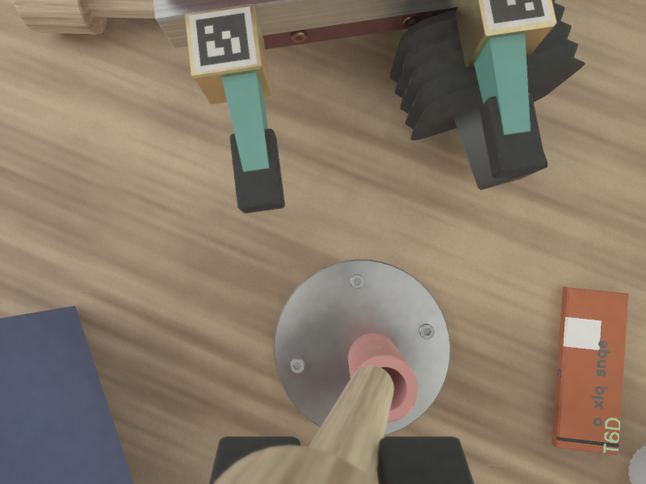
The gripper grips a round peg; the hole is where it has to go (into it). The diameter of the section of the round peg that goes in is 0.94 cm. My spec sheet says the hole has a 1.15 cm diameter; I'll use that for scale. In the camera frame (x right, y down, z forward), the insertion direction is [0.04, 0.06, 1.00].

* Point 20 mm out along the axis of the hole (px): (394, 414)
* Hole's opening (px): (385, 389)
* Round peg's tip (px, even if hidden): (372, 386)
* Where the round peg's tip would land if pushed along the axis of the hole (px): (365, 363)
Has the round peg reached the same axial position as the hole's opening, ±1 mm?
No
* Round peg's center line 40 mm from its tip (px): (340, 465)
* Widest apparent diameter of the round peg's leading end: 35 px
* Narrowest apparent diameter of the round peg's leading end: 32 px
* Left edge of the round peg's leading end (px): (355, 385)
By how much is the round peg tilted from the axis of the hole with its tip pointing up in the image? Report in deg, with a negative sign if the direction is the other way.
0
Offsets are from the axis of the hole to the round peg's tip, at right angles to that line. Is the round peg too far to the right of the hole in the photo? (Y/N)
N
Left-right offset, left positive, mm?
5.1 mm
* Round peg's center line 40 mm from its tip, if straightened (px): (396, 468)
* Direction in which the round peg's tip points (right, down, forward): [0.22, 0.06, 0.97]
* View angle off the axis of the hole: 16°
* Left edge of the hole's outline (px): (363, 388)
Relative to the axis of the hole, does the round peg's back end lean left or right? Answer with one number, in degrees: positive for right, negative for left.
-11
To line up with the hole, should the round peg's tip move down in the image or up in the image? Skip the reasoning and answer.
Down
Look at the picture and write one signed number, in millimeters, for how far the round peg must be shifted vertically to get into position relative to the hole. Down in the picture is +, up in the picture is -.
+6.6 mm
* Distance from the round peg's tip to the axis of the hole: 8.3 mm
